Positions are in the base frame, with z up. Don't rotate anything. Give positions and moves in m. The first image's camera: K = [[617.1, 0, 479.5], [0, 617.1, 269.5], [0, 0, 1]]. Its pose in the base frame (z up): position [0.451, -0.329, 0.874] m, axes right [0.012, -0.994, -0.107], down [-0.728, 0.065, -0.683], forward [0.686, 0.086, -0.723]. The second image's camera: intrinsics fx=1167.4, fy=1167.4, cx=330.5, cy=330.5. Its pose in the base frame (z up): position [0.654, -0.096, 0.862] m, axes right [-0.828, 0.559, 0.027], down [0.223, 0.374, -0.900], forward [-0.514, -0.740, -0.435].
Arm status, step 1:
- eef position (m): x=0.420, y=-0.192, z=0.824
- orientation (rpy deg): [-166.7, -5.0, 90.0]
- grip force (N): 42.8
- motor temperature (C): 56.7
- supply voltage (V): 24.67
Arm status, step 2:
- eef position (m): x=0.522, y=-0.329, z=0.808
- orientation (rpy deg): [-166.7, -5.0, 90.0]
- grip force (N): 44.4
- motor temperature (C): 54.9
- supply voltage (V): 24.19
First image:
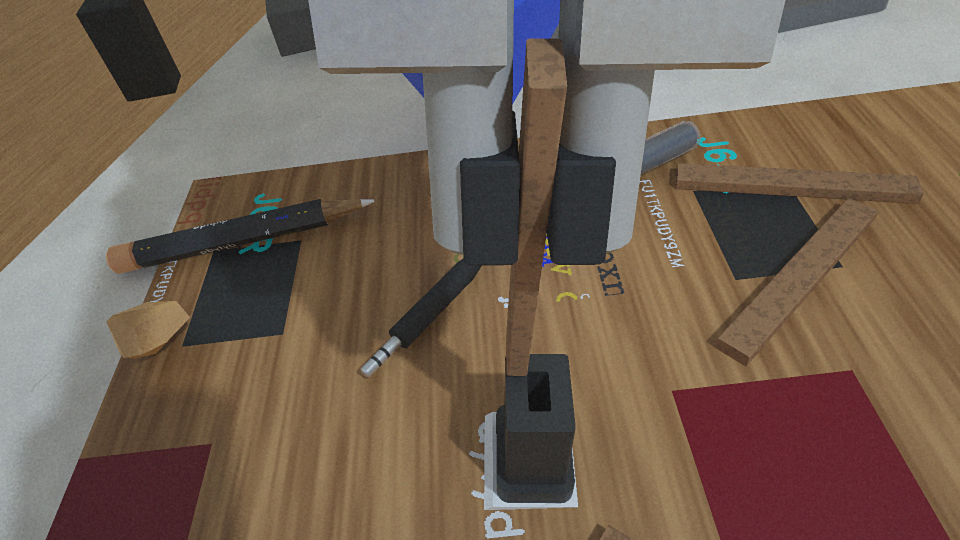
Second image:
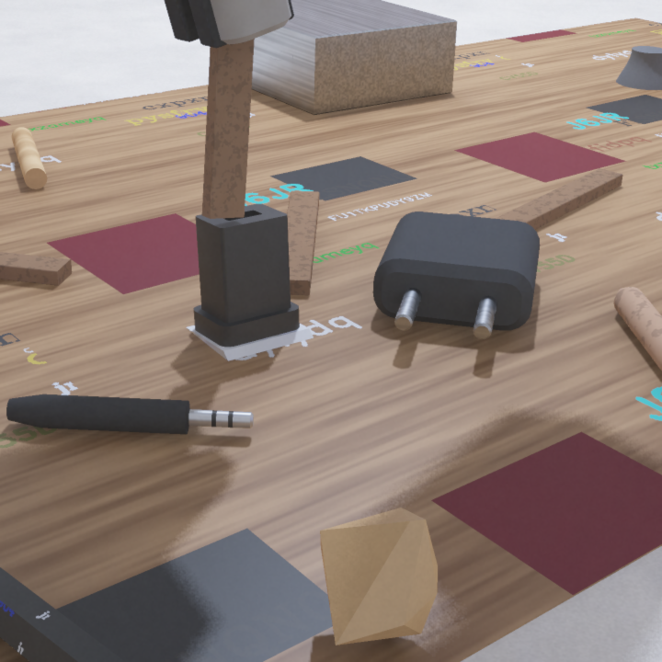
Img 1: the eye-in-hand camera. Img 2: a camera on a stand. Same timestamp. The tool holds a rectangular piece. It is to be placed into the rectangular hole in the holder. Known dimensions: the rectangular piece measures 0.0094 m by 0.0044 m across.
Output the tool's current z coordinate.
0.808 m
